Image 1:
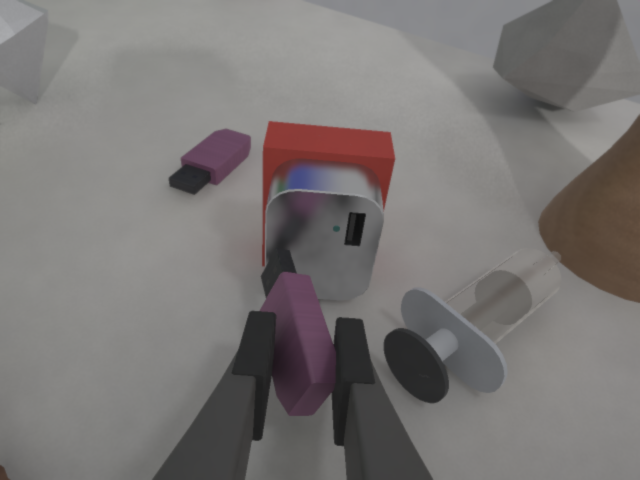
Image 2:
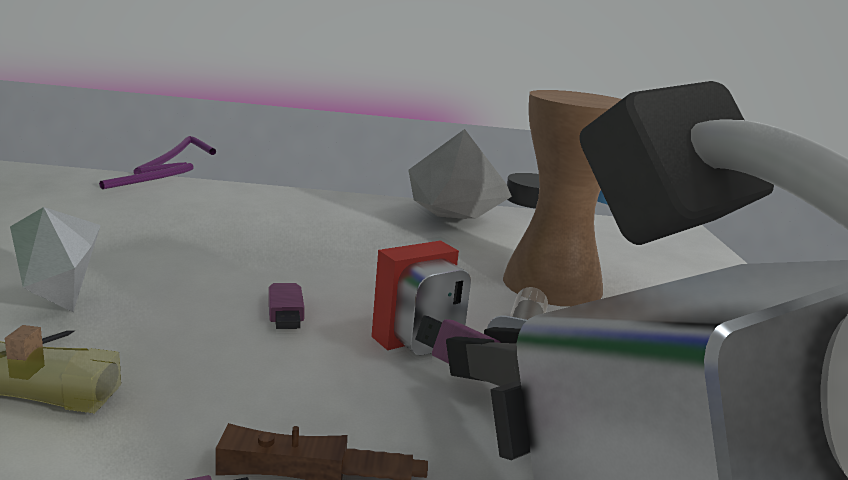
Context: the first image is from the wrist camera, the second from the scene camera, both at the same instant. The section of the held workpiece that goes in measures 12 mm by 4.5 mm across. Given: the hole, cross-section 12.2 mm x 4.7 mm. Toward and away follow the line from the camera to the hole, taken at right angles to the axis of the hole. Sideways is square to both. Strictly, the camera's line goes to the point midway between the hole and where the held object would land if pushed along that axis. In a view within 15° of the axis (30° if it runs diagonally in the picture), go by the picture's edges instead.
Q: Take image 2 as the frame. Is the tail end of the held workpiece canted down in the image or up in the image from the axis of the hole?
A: up

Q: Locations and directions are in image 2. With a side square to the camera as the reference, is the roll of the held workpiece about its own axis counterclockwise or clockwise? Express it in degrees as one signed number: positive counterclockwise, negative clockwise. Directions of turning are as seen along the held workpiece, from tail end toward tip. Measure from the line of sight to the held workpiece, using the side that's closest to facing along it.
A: 11

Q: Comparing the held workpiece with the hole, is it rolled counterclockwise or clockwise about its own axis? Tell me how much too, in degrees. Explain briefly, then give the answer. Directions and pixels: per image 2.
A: Across its tip, its midline runs from (417,339) to (425,315)
Matched to the hole, that would run from (420,338) to (422,316)
So it's rolled about 22° clockwise
So: clockwise, 22°

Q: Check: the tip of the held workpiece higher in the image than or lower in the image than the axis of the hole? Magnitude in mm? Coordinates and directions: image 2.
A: lower, 23.5 mm

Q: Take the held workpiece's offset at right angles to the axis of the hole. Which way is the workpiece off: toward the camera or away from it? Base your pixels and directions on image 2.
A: Toward the camera, 9.5 mm.

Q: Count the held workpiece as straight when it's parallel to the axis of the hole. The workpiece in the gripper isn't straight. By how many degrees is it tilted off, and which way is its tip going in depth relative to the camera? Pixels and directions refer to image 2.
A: 14°, tip toward the camera

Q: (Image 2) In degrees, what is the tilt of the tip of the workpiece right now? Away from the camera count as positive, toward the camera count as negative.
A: -14°

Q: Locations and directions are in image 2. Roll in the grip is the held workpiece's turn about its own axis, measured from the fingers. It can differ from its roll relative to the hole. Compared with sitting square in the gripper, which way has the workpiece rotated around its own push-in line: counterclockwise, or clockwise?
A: It has rotated clockwise, by 22 degrees.

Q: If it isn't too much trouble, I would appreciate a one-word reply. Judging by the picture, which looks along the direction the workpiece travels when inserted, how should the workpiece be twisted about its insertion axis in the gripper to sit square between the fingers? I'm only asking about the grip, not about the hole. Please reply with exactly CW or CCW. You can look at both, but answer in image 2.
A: CCW
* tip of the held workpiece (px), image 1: (274,263)
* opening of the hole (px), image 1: (354,229)
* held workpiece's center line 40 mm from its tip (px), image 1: (308,385)
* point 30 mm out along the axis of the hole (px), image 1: (358,313)
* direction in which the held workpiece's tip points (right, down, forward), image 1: [-0.27, -0.66, 0.70]
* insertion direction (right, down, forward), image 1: [0.02, -0.65, 0.76]
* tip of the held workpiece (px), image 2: (421,327)
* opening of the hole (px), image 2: (458,292)
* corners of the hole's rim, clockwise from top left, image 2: (455,281), (463,280), (460,303), (452,304)
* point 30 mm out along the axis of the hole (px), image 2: (498,318)
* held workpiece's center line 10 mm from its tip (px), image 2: (438,335)
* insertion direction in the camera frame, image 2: [-0.57, -0.33, 0.76]
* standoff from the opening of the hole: 2.6 mm
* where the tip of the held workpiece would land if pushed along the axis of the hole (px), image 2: (418,325)
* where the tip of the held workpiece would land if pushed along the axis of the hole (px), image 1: (275,256)

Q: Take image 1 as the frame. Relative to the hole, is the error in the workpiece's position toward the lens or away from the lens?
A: Away from the lens
